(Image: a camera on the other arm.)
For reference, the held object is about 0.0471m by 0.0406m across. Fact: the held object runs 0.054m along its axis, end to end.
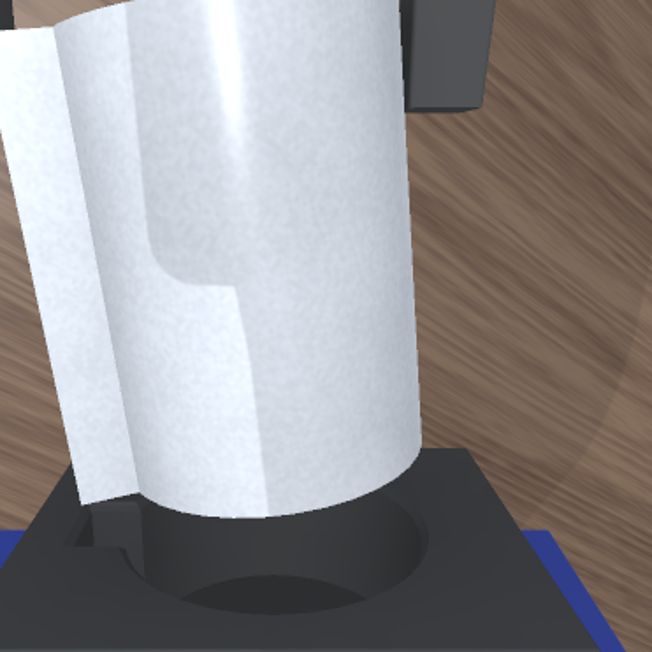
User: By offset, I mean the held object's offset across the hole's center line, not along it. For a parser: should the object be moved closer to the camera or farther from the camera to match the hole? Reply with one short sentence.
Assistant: It should be moved closer to the camera.
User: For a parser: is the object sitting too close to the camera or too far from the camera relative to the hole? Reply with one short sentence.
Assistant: It is too far from the camera.
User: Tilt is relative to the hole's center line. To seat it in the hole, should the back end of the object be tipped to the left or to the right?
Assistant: right
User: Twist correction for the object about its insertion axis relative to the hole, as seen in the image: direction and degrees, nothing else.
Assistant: clockwise 16°
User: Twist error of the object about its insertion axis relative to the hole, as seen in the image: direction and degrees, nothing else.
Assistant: counterclockwise 16°
